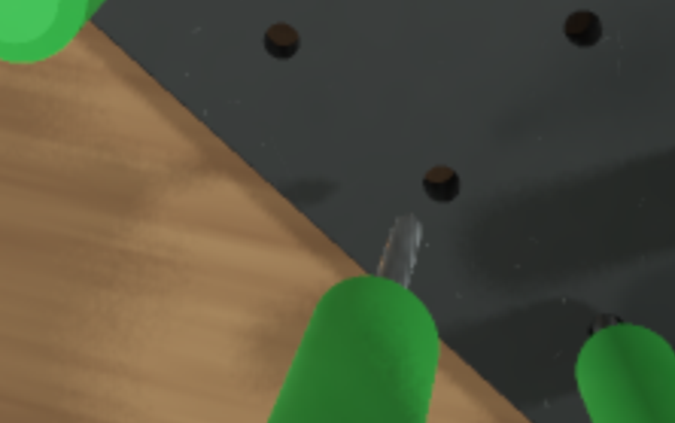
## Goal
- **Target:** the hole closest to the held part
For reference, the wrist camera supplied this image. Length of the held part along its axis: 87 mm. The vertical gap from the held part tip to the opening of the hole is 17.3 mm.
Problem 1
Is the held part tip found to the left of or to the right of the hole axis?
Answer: left
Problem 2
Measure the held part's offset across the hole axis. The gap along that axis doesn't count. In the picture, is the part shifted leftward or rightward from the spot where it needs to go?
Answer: It's shifted leftward.
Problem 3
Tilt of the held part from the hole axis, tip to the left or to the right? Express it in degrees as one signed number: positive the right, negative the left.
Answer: 9
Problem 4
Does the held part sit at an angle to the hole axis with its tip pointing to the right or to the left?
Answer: right
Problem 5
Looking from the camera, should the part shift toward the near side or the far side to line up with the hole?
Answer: Far side
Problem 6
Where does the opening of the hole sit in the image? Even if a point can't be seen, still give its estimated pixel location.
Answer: [441, 184]
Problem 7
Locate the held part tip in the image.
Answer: [411, 215]
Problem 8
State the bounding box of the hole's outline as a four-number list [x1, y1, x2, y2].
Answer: [423, 165, 460, 202]
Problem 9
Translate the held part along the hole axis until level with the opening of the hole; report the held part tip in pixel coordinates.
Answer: [403, 167]
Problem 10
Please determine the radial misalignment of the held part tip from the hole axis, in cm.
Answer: 0.50
